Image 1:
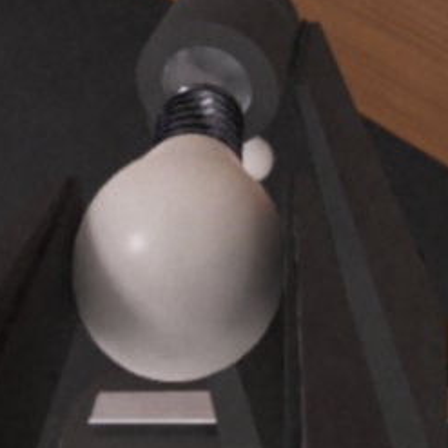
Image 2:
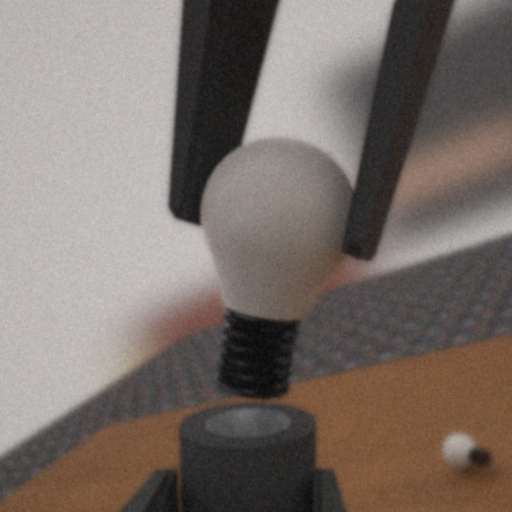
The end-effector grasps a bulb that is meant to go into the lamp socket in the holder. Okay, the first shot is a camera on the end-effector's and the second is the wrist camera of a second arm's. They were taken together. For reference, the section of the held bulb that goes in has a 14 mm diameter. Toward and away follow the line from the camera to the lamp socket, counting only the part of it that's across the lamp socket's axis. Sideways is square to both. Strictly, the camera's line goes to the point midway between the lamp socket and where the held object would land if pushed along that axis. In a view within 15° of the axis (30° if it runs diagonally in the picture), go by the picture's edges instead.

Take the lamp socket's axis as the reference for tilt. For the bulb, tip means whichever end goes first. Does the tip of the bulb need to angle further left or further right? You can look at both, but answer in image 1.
Further right
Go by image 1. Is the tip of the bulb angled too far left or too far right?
Too far left
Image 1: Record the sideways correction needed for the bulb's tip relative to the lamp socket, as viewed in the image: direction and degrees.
Right, 9°
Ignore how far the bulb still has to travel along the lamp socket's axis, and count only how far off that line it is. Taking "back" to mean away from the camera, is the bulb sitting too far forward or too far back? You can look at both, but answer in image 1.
too far back
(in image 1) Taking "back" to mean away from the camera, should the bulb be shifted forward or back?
forward
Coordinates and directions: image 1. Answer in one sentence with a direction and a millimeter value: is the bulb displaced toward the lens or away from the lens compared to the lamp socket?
It is displaced 1 mm away from the lens.
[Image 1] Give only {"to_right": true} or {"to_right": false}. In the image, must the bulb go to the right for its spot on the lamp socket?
{"to_right": false}
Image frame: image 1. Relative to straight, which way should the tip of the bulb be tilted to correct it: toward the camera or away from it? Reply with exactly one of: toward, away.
toward
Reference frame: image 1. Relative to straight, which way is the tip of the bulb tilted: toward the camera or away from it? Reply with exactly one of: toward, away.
away
